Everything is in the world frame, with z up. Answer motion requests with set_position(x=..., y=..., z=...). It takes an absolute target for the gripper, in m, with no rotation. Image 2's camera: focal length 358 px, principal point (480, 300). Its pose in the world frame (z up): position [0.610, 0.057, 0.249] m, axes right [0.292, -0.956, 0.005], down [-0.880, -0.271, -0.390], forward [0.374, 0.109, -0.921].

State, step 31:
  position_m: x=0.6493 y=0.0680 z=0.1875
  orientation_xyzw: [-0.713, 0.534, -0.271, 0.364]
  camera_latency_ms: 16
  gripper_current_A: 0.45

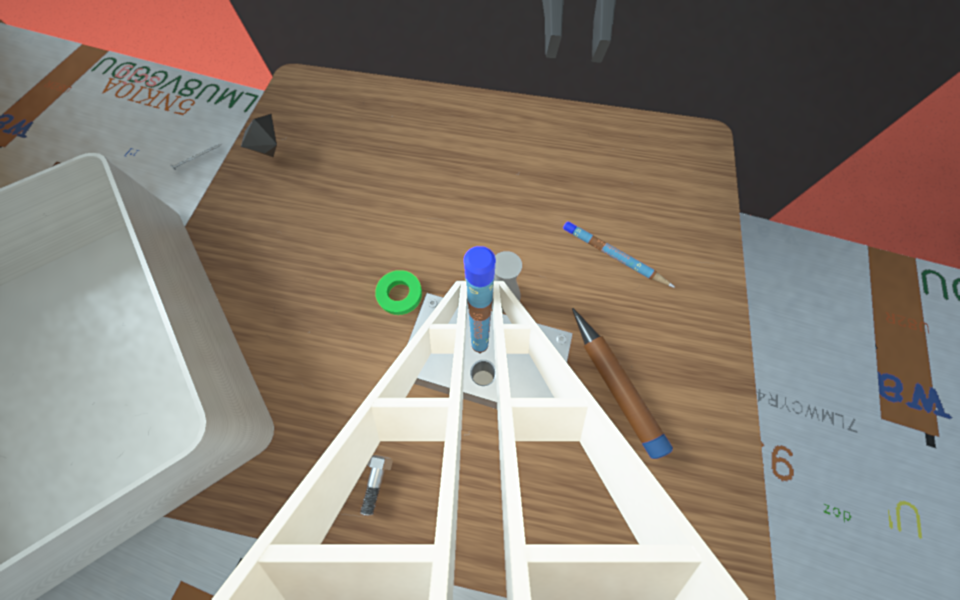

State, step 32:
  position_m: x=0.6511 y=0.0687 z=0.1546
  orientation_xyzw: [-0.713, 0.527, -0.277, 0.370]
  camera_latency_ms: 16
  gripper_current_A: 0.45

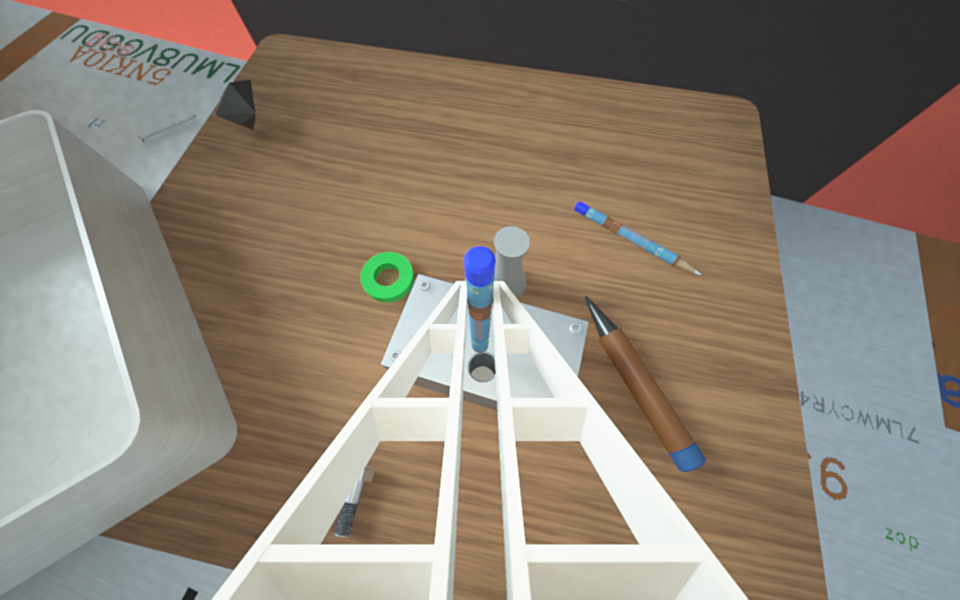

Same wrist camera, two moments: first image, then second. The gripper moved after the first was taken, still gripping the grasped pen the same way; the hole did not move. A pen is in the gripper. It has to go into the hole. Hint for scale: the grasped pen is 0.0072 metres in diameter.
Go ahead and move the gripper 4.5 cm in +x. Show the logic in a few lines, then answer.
Now at x=0.6511 y=0.0687 z=0.1546
Move by x=0.0450 y=0.0000 z=0.0000
x: 0.6511 + 0.0450 = 0.6961
y: 0.0687 + 0.0000 = 0.0687
z: 0.1546 + 0.0000 = 0.1546
Final answer: set_position(x=0.6961, y=0.0687, z=0.1546)
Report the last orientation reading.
[-0.713, 0.527, -0.277, 0.370]
